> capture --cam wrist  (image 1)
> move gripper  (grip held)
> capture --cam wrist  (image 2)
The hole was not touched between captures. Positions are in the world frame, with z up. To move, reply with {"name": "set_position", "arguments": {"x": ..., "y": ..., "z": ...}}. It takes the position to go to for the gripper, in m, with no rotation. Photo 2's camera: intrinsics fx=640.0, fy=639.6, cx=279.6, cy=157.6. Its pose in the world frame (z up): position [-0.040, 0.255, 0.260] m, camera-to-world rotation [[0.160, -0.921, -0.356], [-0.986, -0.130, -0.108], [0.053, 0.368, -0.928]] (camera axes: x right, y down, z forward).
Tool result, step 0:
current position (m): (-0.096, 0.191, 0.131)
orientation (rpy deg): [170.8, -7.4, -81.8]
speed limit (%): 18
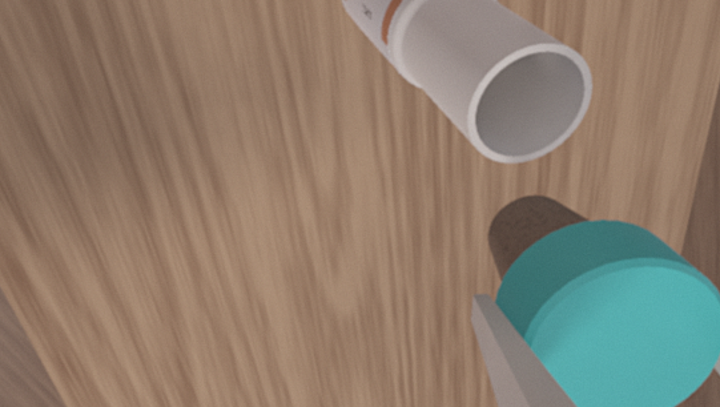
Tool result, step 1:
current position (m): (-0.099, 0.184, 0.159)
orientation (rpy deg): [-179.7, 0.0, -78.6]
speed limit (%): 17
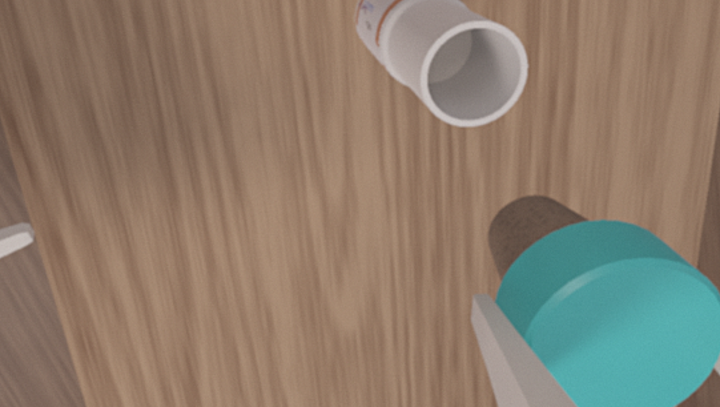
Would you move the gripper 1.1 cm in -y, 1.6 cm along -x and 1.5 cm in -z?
{"name": "set_position", "arguments": {"x": -0.115, "y": 0.173, "z": 0.144}}
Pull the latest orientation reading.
[-179.7, 0.0, -78.6]
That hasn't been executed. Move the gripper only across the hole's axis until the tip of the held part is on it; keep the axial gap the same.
{"name": "set_position", "arguments": {"x": -0.074, "y": 0.190, "z": 0.159}}
